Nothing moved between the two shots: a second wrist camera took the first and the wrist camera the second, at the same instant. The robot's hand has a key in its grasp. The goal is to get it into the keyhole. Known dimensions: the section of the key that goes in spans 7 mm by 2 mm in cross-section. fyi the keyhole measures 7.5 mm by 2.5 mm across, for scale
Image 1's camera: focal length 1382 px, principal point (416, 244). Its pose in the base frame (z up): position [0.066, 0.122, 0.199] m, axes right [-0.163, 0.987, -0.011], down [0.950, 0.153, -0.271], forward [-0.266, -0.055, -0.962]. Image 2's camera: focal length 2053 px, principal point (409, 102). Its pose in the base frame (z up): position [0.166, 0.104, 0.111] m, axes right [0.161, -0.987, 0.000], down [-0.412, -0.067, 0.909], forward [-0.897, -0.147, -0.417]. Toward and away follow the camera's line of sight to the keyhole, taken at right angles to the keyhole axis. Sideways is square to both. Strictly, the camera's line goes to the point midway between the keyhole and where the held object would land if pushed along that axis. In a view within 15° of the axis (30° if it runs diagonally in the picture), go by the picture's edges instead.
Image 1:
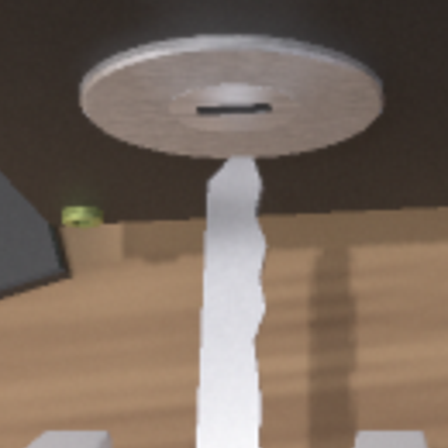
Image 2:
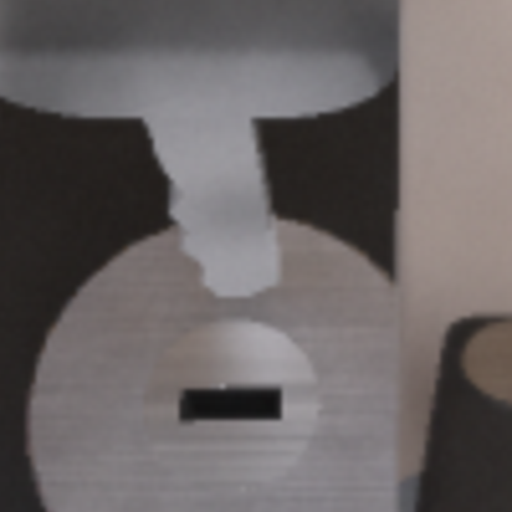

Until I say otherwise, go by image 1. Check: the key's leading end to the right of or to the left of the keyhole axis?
Right

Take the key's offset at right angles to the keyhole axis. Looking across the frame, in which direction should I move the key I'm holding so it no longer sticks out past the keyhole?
To the left.

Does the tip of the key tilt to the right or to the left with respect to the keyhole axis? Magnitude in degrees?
Right, 3°

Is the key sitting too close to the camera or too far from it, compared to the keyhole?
Too far

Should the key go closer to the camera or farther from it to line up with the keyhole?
Closer
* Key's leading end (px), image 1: (243, 159)
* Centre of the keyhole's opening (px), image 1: (234, 109)
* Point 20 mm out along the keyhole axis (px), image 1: (236, 300)
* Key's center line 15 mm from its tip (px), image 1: (238, 295)
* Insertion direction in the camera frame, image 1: [-0.05, -0.96, 0.27]
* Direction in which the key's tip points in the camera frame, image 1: [0.00, -0.96, 0.27]
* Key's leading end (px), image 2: (234, 283)
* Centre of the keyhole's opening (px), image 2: (231, 404)
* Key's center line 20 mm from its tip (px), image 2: (210, 180)
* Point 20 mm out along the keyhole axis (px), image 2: (191, 316)
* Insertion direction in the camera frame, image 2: [0.05, 0.42, 0.91]
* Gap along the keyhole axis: 2.4 mm
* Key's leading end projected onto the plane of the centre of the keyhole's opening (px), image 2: (238, 294)
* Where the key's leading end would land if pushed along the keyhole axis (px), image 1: (243, 138)

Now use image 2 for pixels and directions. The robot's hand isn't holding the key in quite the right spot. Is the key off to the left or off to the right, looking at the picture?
It's off to the right.

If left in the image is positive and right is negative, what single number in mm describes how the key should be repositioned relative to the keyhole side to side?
+3.6 mm
